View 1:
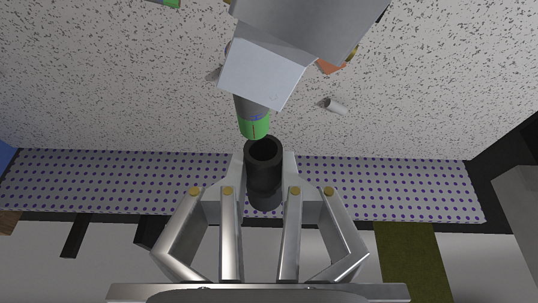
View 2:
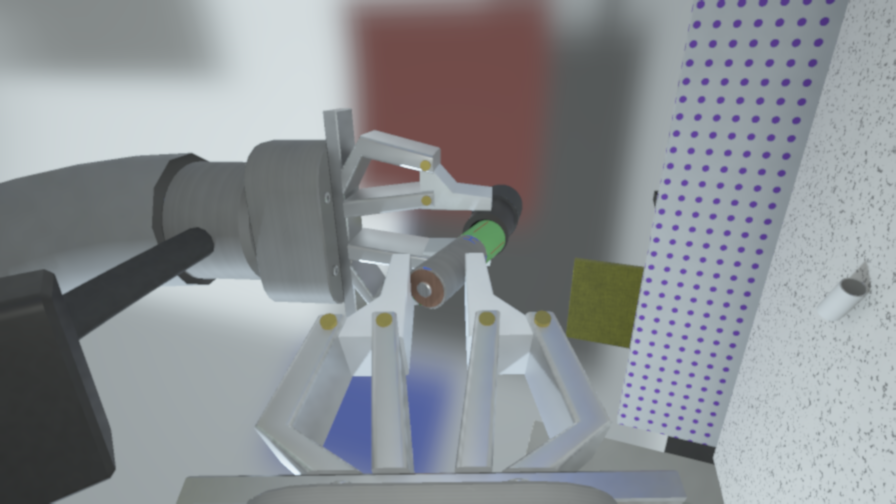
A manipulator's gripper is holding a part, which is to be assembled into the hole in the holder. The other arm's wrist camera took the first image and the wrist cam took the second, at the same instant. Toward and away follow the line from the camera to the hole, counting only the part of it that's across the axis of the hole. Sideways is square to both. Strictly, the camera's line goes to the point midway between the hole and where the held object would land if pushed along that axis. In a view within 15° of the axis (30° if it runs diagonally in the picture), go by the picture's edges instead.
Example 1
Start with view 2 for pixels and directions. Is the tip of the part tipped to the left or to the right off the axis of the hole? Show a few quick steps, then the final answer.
Tip at (488, 237)
50 mm back along its center line: (425, 288)
If it were straight, that would be at (462, 290)
The difference has a component of 33.9 px to the left
At about 3.27 px/mm, that's 33.9 / 3.27 = 10.4 mm
Its tail end leans asin(10.4 / 50) = 12° that way, so its tip points to the right
Answer: Right
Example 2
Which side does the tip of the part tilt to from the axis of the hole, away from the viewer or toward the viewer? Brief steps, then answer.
Tip at (488, 237)
50 mm back along its center line: (425, 288)
If it were straight, that would be at (462, 290)
The difference has a component of 17.5 px away from the viewer
At about 2.85 px/mm, that's 17.5 / 2.85 = 6.1 mm
Its tail end leans asin(6.1 / 50) = 7° that way, so its tip points toward the viewer
Answer: Toward
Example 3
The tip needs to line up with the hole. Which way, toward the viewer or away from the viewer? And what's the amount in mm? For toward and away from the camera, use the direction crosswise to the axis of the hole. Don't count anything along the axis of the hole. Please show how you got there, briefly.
View 2: tip at (488, 237), hole at (485, 235)
View 1: tip at (254, 127), hole at (263, 148)
Let g be the gap along the axis, d the offset away from view 2's camera, and s the offset to the right in view 2
s ≈ 1.7 mm
In view 2 it looks -0.3 mm out along the axis: 0.36 g + 0.93 d - 0.01 s = -0.3
In view 1 it looks 10.7 mm out along the axis: 0.61 g - 0.38 d + 0.7 s = 10.7
Solving: g = 12.4 mm, d = -5.1 mm
Answer: 5.1 mm away
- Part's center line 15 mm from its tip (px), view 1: (252, 110)
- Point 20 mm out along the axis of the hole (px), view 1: (261, 122)
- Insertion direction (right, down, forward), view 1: [0.00, 0.60, 0.80]
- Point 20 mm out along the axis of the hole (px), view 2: (476, 252)
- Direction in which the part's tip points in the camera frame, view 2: [0.46, -0.34, 0.82]
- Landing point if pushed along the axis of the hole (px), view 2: (493, 227)
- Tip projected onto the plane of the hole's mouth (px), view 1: (255, 143)
